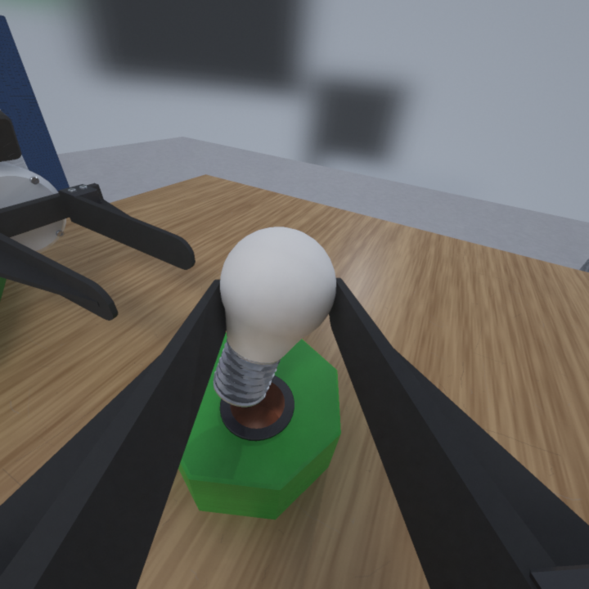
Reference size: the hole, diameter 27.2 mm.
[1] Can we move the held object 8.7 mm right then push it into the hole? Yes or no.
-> No. Tilt the held object's upper end 18 degrees left and 11 degrees towards the camera, pivoting on its leading end. Then make that move, and guide it straight in.
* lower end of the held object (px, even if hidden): (239, 386)
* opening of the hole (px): (257, 402)
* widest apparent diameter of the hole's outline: 55 px
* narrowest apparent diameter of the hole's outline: 49 px
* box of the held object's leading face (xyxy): [214, 368, 263, 406]
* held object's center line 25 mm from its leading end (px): (255, 344)
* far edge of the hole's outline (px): (256, 379)
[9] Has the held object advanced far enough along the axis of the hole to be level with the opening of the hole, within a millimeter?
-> no
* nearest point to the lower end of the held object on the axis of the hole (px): (258, 385)
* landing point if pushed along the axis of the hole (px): (240, 403)
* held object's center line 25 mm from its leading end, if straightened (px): (237, 350)
